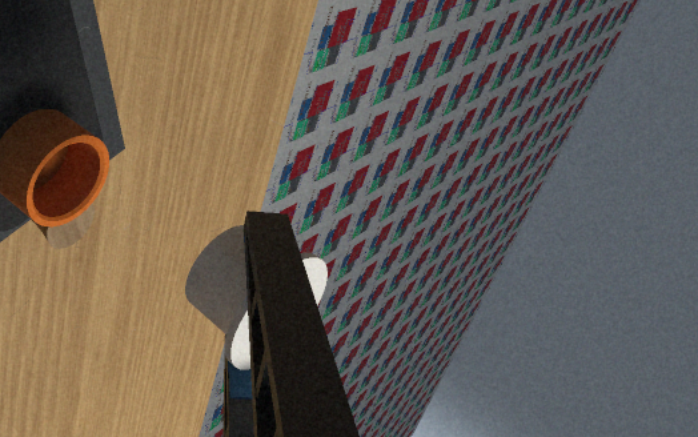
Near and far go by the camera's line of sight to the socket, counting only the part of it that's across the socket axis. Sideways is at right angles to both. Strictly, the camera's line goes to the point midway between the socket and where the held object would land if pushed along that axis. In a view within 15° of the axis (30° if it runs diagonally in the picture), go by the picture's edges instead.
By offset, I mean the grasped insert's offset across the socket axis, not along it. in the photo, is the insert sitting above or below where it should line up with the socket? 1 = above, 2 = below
1

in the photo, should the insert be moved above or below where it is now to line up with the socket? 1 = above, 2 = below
2

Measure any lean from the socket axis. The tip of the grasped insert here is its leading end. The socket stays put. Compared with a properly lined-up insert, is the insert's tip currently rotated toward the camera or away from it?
The tip is rotated 3° away from the camera.

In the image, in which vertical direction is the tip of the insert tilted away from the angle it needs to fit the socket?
Up
